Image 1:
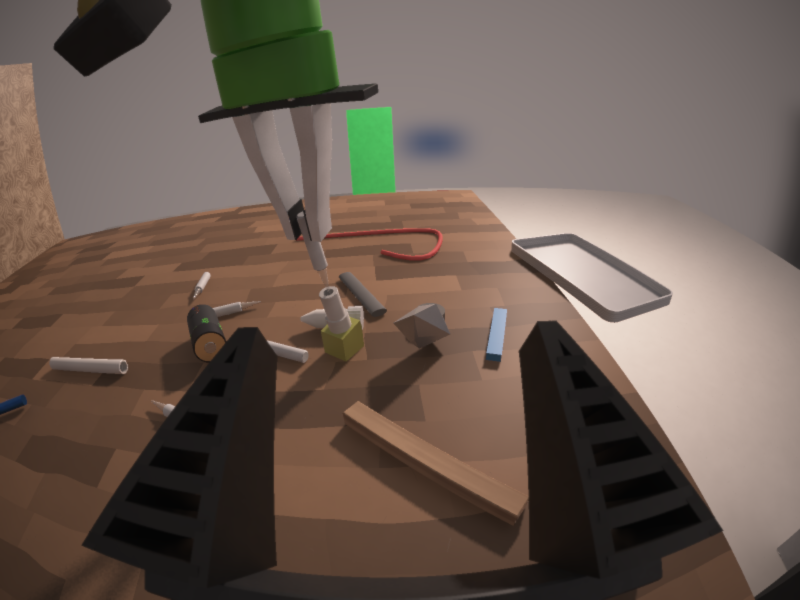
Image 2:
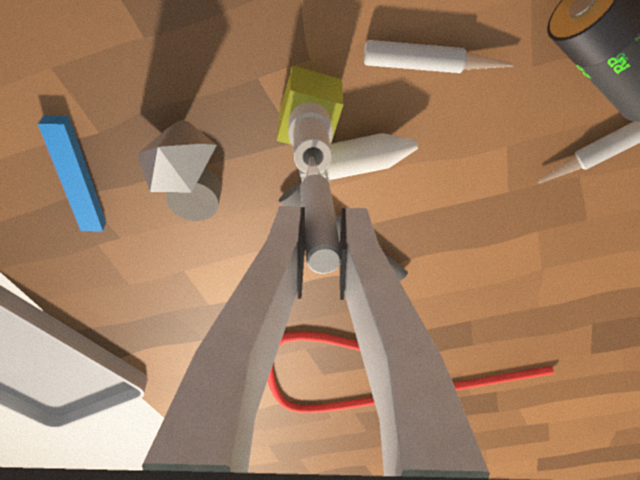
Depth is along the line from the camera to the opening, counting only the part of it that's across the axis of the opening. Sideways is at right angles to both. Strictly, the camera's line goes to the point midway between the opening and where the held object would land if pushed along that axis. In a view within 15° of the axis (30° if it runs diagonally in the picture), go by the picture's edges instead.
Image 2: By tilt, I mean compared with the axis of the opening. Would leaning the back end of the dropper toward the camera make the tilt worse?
No
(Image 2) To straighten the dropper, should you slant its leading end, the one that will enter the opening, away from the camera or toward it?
away
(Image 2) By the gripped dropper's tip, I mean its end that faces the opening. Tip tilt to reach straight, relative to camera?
2° away from the camera.
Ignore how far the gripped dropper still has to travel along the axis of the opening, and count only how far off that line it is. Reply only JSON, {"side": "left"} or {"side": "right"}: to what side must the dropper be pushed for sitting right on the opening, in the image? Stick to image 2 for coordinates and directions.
{"side": "right"}
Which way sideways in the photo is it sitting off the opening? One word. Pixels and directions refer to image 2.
left
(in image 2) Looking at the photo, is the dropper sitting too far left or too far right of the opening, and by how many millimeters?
Too far left, 0.7 mm
